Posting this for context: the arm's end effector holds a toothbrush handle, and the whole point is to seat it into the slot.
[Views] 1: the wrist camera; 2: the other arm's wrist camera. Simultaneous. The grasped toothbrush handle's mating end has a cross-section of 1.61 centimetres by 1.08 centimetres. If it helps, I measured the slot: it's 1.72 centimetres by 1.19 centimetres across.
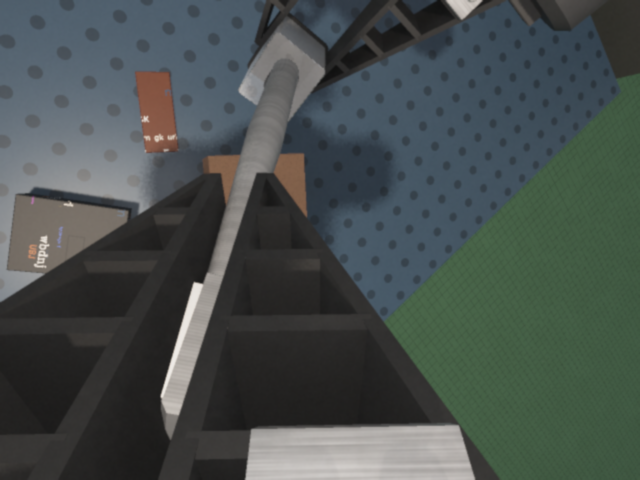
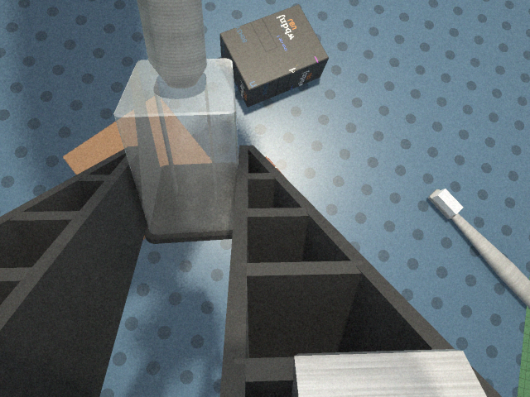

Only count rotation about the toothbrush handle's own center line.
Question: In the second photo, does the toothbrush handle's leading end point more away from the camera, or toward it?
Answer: Away
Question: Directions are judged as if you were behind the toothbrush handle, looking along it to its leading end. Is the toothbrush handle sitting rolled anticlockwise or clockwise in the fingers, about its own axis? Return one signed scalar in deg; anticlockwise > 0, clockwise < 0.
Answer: -15
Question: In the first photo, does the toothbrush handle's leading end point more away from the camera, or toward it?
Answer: Away
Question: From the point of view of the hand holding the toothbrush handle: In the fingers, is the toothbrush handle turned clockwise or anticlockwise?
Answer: Clockwise
